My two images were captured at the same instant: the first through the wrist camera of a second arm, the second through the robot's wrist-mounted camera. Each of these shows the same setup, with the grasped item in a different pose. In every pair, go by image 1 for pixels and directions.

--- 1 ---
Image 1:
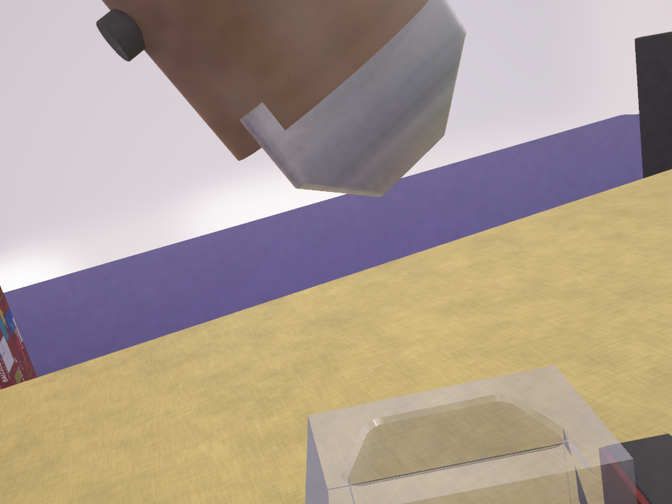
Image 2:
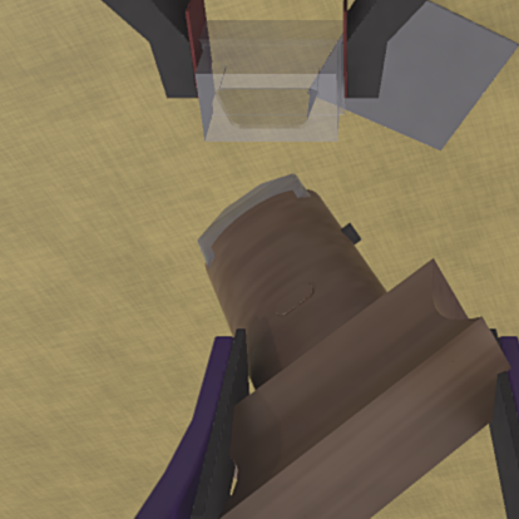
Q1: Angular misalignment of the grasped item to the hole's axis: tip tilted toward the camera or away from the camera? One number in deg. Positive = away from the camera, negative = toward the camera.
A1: 10
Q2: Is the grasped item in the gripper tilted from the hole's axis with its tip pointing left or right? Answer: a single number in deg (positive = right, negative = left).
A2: 24
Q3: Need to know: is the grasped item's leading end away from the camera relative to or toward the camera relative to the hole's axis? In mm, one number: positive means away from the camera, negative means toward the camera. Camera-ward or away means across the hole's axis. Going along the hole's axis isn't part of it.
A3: 1.8
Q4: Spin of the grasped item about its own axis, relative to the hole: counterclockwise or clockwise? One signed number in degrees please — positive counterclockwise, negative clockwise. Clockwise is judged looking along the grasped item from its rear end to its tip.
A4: 24
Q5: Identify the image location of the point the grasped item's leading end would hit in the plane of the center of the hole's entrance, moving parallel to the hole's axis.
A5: (451, 423)
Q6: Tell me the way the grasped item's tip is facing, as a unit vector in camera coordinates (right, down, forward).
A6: [0.61, 0.72, 0.34]

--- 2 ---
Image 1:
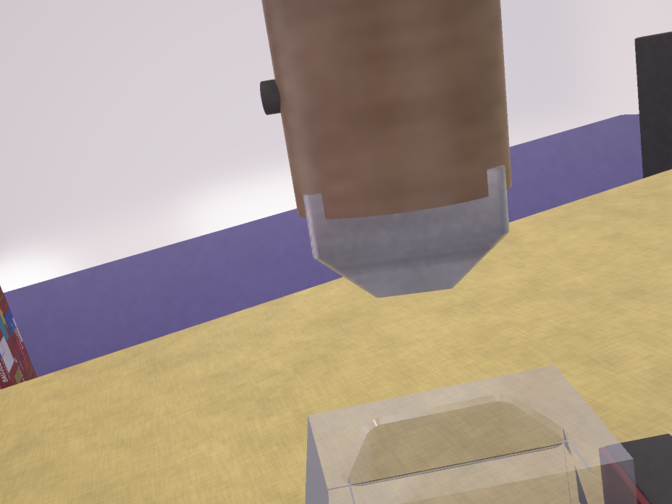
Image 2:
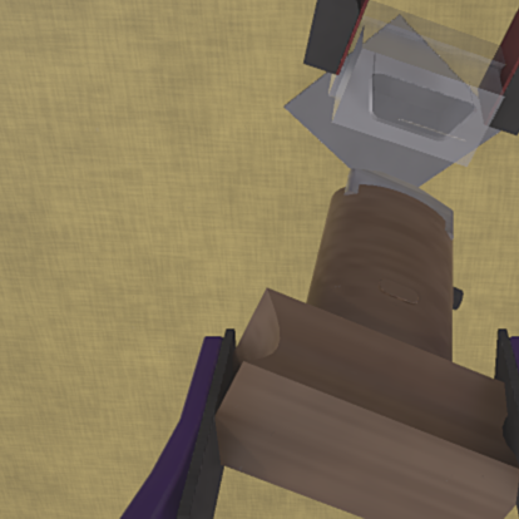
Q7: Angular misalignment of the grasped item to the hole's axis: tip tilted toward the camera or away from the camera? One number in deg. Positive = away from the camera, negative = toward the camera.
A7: 0
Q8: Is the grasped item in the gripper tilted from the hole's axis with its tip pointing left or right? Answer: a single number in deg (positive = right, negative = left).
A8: -4
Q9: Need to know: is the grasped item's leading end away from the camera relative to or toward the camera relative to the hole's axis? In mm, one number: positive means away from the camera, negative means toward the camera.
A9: 11.4
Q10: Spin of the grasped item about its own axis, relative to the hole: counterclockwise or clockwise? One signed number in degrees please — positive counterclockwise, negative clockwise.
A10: -3
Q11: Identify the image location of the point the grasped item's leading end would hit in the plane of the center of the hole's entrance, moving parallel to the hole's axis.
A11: (431, 384)
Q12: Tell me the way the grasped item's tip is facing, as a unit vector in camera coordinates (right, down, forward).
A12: [0.15, 0.95, 0.29]
